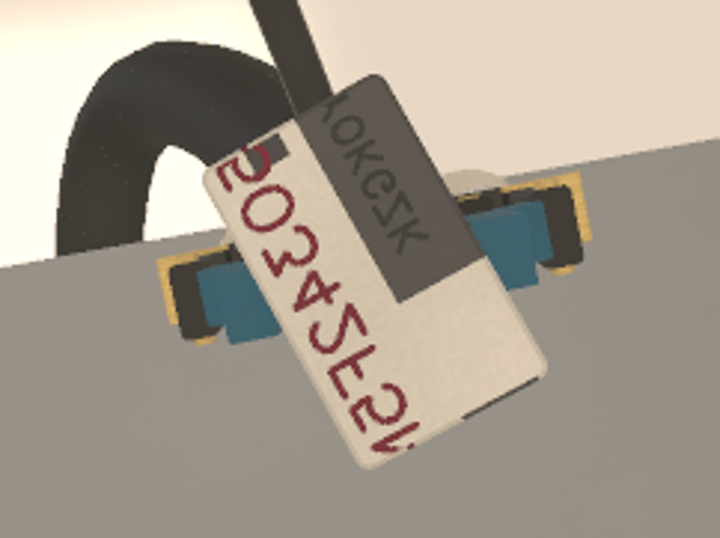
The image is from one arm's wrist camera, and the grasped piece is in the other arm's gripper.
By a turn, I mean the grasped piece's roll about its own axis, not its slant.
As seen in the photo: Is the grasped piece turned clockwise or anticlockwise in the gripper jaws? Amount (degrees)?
Anticlockwise, 17.9°
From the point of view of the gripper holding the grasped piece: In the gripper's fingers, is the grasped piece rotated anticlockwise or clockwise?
Clockwise
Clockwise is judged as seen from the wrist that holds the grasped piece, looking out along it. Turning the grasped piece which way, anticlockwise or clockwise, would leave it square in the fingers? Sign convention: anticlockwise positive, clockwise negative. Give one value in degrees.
17.9
